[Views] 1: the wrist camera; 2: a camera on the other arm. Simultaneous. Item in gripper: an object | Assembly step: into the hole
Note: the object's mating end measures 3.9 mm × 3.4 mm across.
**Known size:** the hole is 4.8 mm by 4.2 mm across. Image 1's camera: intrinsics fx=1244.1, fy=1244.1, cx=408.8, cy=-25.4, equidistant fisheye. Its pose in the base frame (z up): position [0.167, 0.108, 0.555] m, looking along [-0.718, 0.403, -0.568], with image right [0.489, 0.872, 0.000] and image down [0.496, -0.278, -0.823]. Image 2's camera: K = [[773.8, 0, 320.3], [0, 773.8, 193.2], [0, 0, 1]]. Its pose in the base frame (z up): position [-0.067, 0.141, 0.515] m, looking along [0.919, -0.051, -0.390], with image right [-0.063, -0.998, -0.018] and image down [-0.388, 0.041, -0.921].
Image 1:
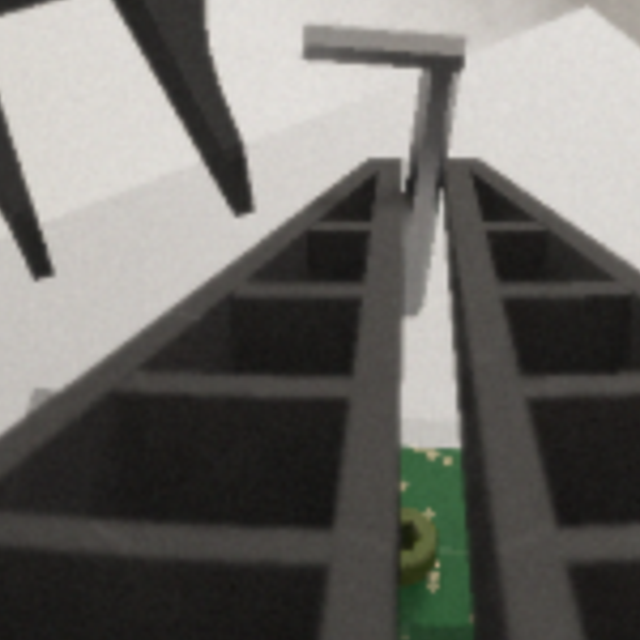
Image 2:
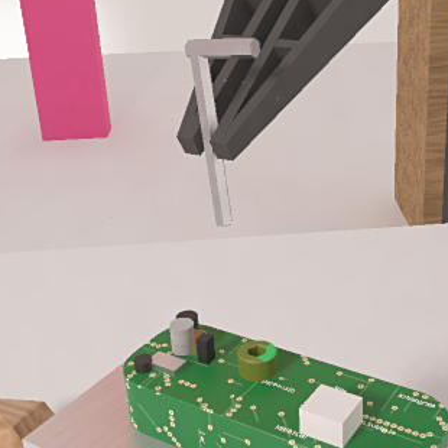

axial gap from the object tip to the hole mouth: 38 mm
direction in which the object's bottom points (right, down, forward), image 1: [-0.09, 0.81, 0.57]
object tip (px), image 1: [406, 306]
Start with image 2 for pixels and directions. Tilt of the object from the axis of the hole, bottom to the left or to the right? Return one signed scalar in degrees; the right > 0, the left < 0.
4
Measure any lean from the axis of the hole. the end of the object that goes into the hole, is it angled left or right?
right
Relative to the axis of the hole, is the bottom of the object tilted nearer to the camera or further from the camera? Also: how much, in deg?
nearer, 3 deg
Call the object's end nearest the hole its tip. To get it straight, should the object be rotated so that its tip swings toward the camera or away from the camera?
Away from the camera
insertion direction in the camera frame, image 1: [0.00, 0.82, 0.57]
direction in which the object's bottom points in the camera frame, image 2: [0.10, 0.93, 0.34]
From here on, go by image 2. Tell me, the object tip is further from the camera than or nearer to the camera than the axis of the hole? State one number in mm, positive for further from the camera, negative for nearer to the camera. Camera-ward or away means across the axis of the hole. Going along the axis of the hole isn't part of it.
-7
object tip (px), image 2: [224, 223]
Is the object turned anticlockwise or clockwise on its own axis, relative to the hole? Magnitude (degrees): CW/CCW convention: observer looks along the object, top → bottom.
Can't tell exactly from this view: probably between 19 deg clockwise and 18 deg anticlockwise. I'd look again from closer, or from another side.
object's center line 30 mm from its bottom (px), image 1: [434, 113]
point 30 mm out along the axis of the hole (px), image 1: [399, 409]
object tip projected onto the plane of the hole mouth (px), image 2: [235, 369]
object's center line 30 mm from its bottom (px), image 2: [204, 88]
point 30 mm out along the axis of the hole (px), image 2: [250, 240]
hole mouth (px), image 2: [257, 350]
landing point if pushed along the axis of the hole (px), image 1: [407, 480]
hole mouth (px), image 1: [401, 536]
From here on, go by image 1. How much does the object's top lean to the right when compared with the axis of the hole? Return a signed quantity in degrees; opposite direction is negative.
5
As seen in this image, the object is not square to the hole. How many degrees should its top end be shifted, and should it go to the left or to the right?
5 degrees, to the left
